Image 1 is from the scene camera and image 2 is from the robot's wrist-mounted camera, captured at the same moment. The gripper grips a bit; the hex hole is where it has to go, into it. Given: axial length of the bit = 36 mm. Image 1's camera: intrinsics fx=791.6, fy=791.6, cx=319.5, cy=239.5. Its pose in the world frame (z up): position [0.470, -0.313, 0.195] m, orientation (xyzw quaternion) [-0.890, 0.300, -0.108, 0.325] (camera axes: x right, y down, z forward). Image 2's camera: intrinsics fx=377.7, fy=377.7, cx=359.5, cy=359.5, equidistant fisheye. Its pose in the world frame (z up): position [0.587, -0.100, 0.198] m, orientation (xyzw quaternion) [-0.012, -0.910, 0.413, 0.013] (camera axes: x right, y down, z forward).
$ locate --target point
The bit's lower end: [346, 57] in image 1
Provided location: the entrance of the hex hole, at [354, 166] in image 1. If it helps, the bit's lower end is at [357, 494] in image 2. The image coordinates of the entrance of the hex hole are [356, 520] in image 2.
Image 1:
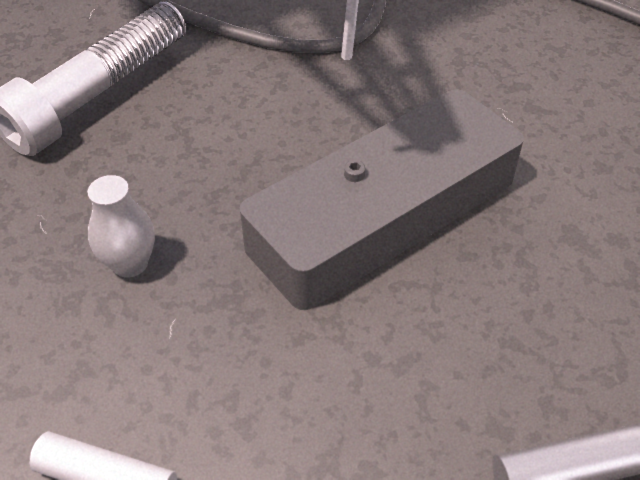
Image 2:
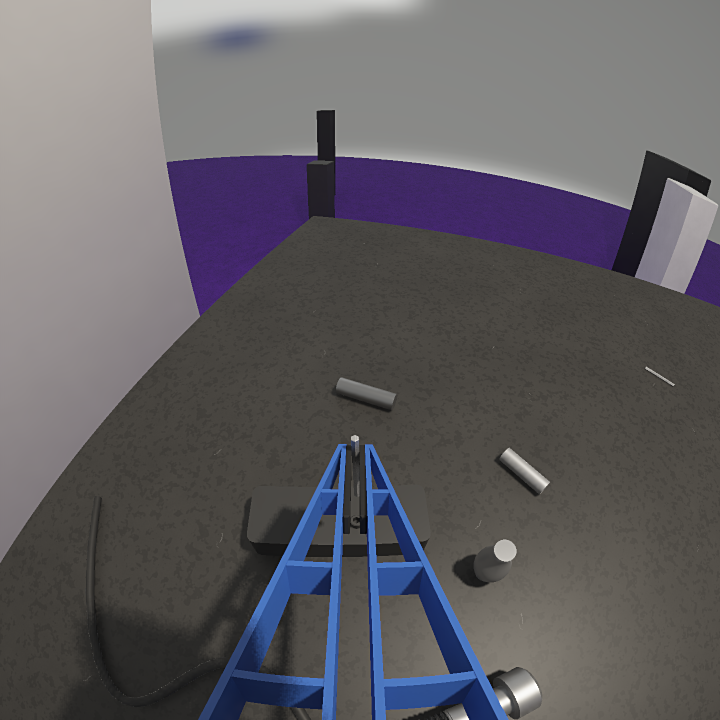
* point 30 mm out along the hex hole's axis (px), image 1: [358, 89]
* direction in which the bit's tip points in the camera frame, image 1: [-0.06, 0.62, 0.78]
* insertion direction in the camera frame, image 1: [0.00, 0.64, 0.77]
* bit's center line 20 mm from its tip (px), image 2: [356, 465]
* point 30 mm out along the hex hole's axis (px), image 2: [356, 491]
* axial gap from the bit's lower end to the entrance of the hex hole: 37.6 mm
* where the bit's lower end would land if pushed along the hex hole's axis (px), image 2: [356, 529]
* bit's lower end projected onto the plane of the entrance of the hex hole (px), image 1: [343, 156]

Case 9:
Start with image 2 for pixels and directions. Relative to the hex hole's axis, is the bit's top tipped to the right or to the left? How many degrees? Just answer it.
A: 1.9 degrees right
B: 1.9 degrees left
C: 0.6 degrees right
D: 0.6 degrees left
B

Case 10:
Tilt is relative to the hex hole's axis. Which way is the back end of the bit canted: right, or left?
It's canted left.

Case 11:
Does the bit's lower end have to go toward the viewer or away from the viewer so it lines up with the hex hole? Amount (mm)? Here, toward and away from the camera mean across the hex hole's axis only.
away, 5.5 mm

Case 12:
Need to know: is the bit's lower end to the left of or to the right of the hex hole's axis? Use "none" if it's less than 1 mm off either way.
none

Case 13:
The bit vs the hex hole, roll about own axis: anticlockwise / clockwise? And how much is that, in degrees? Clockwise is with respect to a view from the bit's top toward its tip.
Unclear from this view: somewhere between 24.0 degrees clockwise and 5.0 degrees anticlockwise. A closer look or another angle would help.

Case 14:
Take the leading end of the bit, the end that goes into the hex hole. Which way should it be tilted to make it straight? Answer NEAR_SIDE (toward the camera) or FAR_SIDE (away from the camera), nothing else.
FAR_SIDE

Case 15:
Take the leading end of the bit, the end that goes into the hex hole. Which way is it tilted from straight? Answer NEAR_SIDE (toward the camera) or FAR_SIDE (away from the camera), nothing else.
NEAR_SIDE

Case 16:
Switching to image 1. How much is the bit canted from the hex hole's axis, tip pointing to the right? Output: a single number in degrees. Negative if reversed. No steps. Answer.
-3.6

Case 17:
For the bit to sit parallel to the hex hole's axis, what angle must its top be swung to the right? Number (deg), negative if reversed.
-3.6
